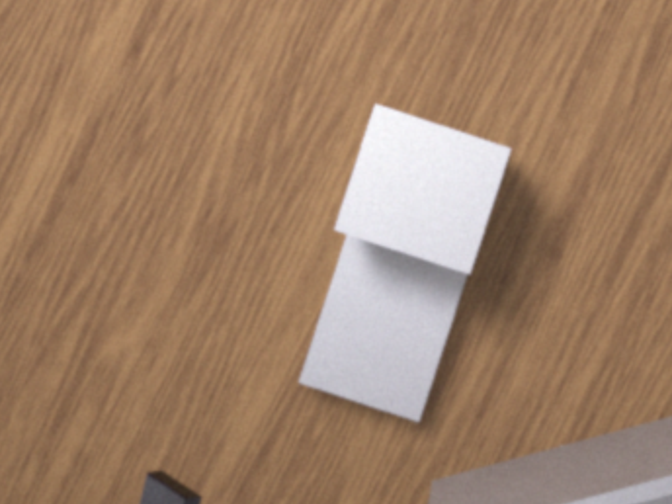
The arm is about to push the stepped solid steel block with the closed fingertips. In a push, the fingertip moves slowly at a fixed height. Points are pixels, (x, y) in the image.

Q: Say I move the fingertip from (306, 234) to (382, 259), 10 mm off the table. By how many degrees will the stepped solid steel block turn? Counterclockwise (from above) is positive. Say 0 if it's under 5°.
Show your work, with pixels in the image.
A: In the image, it goes mostly right.
The center of mass is at (415, 224).
The push's line passes below the center of mass.
Pushing right, below the center of mass, turns it counterclockwise.
Answer: 15
